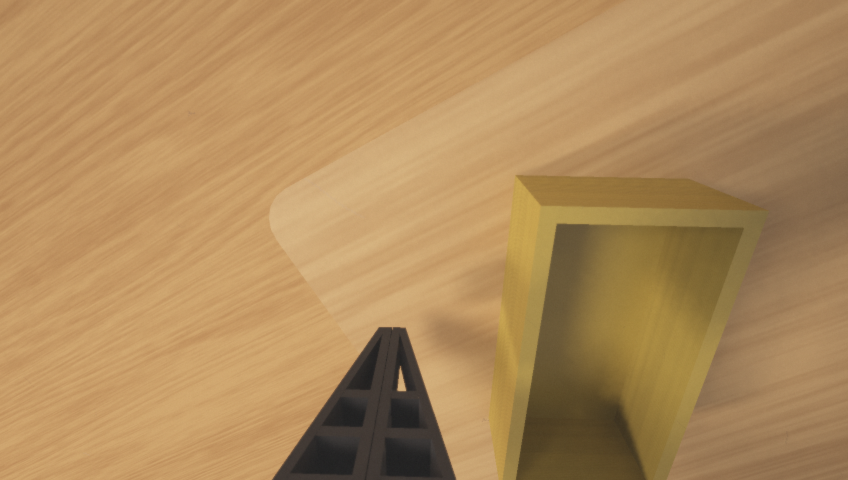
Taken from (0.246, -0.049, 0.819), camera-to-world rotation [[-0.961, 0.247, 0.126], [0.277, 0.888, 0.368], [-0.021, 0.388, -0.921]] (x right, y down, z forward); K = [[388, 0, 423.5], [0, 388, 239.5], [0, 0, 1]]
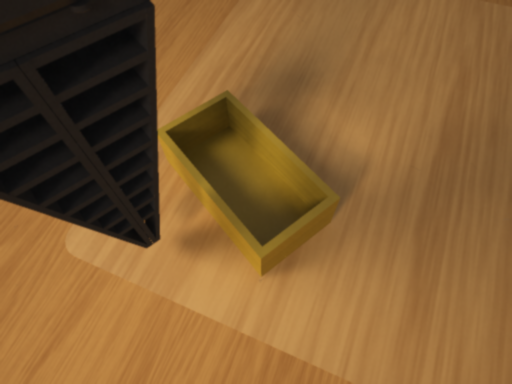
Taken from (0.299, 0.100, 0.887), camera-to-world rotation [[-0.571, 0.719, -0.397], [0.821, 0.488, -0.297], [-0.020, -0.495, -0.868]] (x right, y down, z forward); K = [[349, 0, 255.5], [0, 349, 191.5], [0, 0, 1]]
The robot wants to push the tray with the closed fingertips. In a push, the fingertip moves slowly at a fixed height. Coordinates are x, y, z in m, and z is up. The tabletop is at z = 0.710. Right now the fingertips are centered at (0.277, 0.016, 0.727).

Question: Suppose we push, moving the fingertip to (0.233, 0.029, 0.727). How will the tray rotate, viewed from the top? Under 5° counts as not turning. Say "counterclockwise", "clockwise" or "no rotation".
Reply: no rotation

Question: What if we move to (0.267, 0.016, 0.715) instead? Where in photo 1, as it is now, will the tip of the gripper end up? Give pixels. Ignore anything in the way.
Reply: (424, 311)
